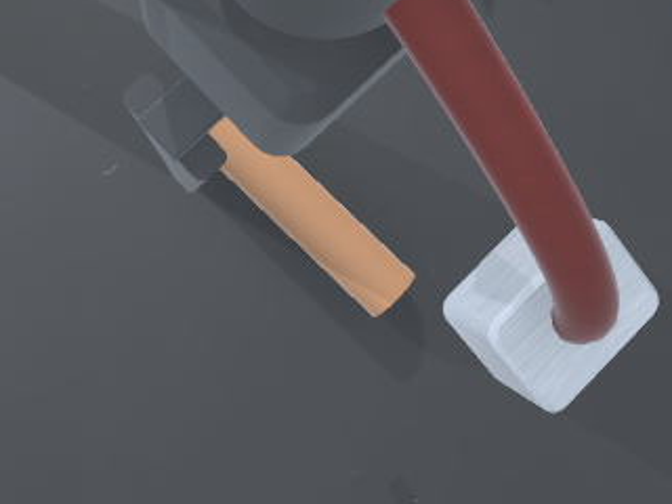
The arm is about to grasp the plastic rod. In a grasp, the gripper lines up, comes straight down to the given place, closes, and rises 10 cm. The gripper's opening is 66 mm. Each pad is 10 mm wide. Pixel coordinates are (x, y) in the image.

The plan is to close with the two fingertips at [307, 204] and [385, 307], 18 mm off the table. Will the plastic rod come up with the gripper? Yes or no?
No
